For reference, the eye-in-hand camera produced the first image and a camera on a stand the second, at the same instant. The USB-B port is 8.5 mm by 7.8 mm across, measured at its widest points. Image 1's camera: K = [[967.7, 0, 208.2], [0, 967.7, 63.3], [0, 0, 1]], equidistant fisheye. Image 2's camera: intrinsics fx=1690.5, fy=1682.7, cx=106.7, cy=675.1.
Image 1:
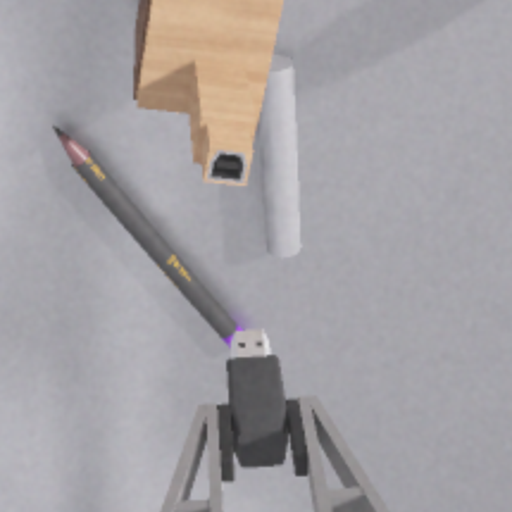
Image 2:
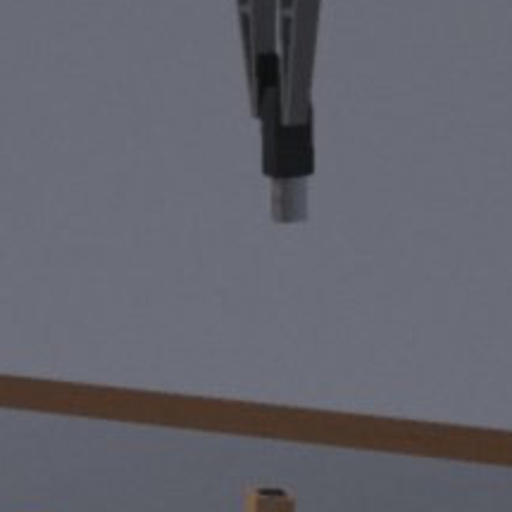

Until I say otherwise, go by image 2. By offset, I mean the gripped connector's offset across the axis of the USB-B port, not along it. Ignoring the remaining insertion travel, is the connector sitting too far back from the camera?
No.

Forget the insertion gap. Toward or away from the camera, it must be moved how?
Away from the camera

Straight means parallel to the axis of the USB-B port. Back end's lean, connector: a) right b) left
b

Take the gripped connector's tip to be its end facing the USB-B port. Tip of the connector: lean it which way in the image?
Left

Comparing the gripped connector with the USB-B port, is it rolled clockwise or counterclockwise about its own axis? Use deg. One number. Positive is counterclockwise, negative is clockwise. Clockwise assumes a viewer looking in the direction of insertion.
13
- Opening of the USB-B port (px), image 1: (228, 166)
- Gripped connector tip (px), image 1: (249, 343)
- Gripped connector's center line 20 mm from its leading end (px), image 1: (256, 401)
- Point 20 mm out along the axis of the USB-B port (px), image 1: (234, 206)
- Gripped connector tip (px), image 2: (288, 220)
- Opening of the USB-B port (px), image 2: (271, 492)
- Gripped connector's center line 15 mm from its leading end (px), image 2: (287, 163)
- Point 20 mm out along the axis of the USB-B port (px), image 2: (277, 424)
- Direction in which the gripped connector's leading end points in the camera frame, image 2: [0.06, 0.90, 0.42]
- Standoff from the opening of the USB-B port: 76.3 mm
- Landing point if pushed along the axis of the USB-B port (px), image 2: (266, 494)
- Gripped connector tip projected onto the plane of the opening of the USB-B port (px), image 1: (223, 159)
